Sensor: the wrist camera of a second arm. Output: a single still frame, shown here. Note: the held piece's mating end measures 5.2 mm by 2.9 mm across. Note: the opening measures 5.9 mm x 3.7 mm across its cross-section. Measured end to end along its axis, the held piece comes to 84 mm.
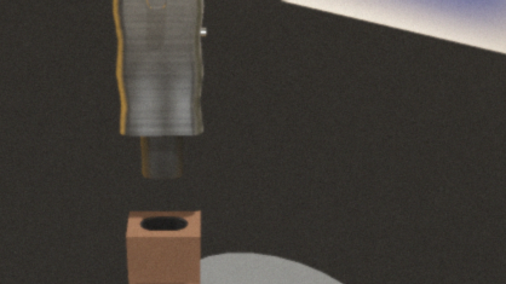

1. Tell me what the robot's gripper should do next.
It's lined up and straight, so guide it straight in.
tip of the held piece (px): x=162, y=174
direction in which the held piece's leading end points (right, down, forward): [0.00, 0.81, 0.58]
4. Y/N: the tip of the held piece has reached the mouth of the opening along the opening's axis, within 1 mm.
no
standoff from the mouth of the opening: 7.0 mm
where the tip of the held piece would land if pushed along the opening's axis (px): x=164, y=223
